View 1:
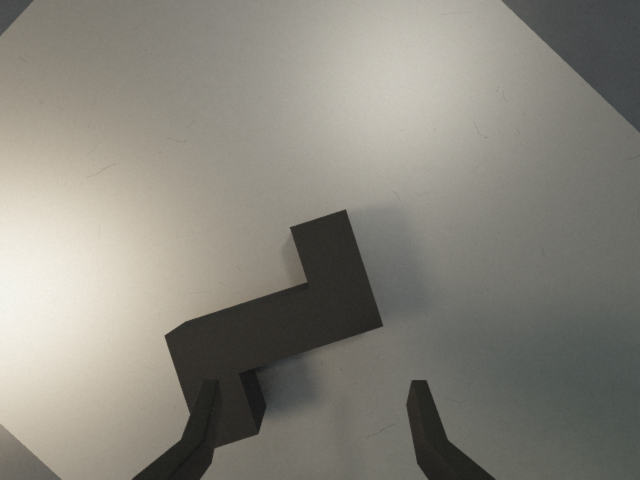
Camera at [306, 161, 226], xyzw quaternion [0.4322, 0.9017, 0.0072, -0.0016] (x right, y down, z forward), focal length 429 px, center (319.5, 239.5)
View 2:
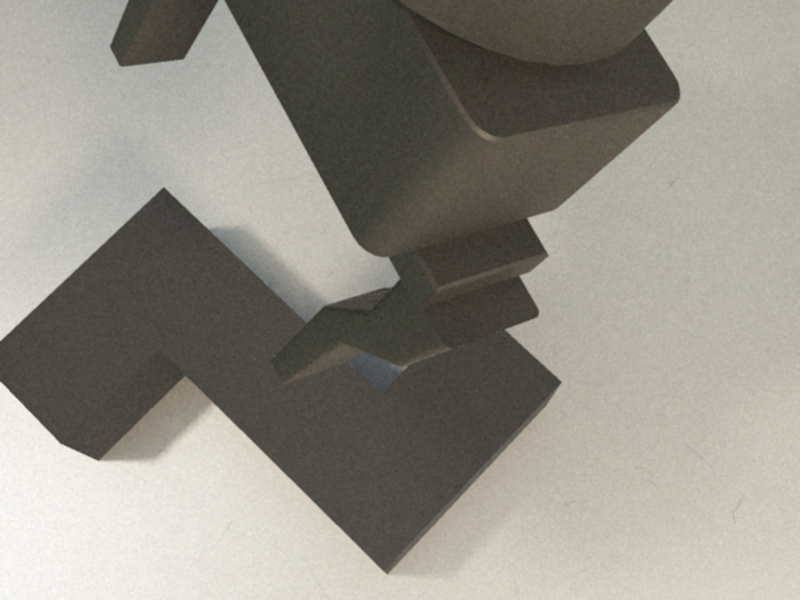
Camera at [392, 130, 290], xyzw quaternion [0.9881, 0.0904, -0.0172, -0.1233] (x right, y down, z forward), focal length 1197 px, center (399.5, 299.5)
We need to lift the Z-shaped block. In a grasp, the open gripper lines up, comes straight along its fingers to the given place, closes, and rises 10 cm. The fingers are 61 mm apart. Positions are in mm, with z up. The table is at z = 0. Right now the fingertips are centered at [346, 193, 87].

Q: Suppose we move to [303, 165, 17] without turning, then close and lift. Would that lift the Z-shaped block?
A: Yes.

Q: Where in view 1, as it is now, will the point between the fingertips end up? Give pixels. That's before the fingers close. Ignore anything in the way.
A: [327, 235]
